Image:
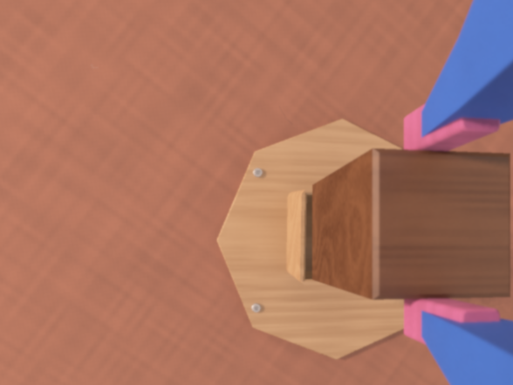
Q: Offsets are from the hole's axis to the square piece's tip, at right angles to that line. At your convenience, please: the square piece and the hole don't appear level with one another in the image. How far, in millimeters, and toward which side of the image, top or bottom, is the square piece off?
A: Toward the top, 3 mm

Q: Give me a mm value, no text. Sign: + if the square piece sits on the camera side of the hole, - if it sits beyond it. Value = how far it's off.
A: 3

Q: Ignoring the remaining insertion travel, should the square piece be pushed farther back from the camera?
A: Yes.

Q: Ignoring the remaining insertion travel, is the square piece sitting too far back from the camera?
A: No.

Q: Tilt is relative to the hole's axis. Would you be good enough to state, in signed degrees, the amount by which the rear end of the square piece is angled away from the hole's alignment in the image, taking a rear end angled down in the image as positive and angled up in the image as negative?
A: -4°

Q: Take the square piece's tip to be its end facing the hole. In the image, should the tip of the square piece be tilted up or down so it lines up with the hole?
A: up

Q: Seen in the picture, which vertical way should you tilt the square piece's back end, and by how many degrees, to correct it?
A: Down, 4°
